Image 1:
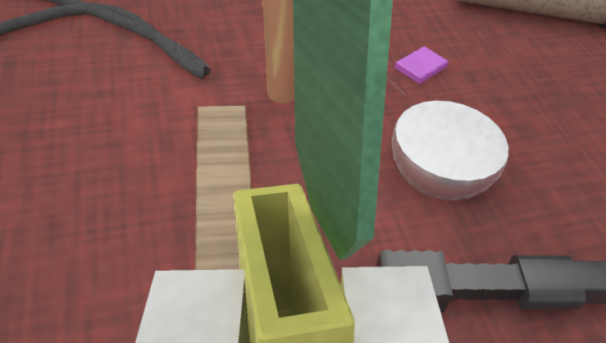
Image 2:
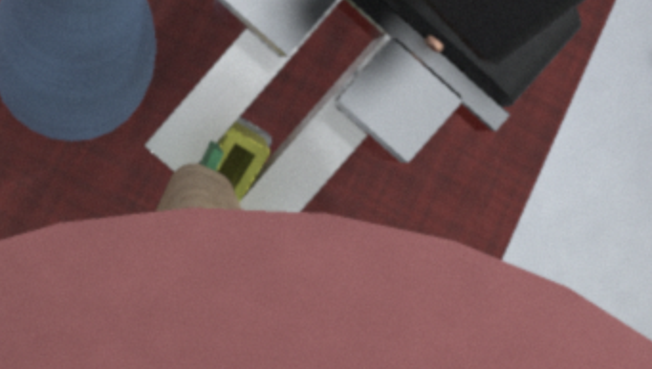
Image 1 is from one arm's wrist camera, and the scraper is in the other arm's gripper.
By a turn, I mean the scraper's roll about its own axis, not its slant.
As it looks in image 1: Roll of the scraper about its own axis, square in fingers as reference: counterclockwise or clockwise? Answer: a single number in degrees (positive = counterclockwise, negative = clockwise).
-27
